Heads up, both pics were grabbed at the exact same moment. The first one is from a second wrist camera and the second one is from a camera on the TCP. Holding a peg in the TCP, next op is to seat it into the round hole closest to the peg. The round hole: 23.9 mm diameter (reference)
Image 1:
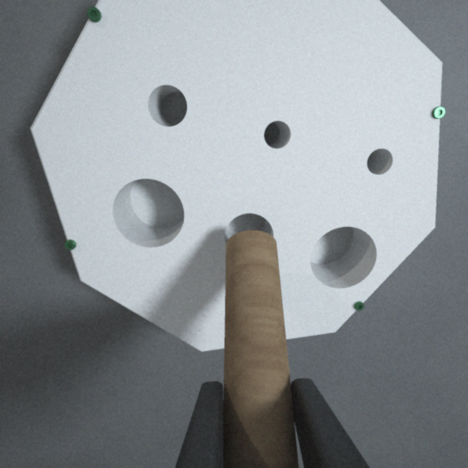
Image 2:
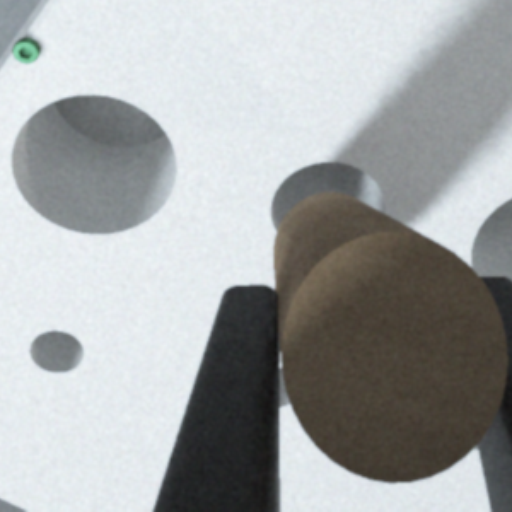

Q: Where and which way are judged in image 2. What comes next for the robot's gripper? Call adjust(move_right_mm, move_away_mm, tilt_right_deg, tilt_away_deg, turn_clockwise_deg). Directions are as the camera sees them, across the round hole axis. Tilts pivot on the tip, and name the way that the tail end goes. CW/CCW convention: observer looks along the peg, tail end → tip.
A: adjust(0.0, -0.1, -4, 34, 0)
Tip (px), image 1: [251, 245]
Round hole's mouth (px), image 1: [249, 237]
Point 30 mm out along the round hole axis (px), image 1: [254, 261]
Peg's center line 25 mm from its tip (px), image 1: [253, 296]
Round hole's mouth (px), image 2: [327, 210]
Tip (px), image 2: [331, 253]
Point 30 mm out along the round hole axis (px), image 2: [336, 321]
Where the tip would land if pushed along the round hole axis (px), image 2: [327, 211]
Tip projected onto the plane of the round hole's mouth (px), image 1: [249, 236]
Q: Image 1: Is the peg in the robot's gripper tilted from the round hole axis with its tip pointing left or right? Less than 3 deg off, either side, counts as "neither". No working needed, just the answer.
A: Right
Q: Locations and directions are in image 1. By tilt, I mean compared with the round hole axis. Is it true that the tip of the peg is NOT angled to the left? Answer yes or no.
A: yes
